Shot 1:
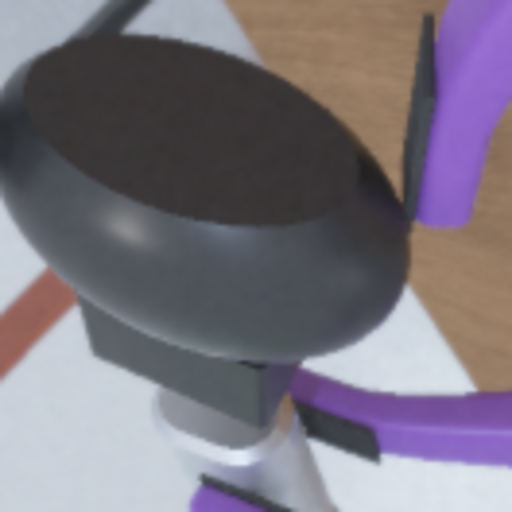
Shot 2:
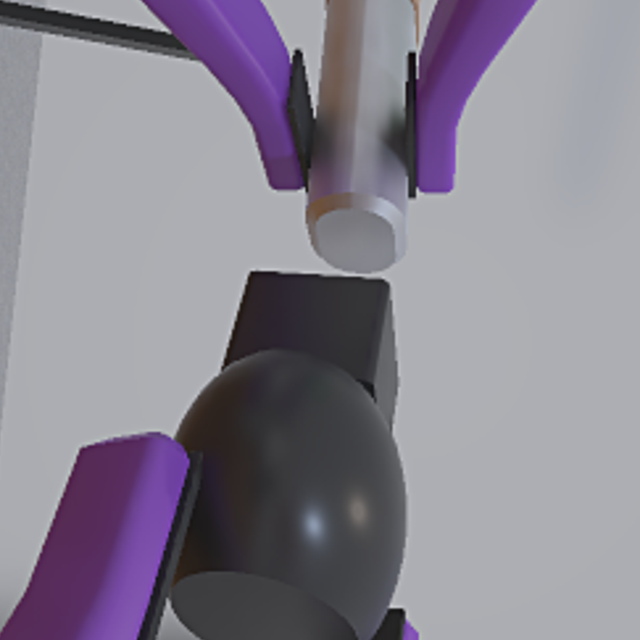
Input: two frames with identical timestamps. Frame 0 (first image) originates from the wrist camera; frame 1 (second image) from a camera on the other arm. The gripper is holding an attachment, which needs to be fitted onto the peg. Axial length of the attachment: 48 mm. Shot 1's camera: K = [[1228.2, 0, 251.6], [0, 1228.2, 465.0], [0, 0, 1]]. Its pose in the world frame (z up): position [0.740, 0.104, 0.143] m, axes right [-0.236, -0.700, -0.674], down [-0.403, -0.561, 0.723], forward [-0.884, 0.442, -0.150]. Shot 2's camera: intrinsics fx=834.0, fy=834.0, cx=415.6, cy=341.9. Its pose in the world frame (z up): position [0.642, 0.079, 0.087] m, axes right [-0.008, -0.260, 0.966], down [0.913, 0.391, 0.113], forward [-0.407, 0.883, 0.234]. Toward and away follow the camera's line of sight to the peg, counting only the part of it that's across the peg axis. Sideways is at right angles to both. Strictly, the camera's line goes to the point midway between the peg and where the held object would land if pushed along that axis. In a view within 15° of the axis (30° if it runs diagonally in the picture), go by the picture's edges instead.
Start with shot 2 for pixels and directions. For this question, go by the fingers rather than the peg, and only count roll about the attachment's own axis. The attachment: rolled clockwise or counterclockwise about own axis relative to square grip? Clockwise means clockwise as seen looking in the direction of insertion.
Clockwise
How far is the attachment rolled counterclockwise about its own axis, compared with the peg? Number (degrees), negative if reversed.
2
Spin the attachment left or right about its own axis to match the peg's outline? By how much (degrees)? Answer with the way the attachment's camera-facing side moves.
Right, 2°
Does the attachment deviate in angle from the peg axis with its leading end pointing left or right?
Right
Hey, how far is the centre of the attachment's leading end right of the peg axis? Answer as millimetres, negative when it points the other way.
-3
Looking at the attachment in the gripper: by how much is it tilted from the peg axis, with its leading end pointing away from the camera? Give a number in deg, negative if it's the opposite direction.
10
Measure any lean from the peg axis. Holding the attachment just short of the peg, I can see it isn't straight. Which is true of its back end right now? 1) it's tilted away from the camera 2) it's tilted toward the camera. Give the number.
2
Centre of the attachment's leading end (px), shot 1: (208, 335)
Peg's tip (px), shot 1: (218, 404)
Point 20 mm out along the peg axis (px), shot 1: (186, 342)
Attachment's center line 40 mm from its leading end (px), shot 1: (191, 171)
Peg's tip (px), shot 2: (356, 243)
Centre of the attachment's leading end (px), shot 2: (329, 332)
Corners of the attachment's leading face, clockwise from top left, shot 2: (246, 268), (390, 277), (399, 386), (279, 377)
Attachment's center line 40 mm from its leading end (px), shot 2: (280, 568)
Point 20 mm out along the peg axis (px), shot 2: (348, 348)
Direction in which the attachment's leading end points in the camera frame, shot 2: [0.11, -0.81, 0.58]
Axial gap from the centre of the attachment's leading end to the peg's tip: 18 mm
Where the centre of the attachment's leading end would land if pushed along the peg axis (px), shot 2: (337, 239)
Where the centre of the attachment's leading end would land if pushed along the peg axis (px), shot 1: (234, 391)
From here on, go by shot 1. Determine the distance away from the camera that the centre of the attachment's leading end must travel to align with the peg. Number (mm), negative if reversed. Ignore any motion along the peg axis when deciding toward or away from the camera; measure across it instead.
-1
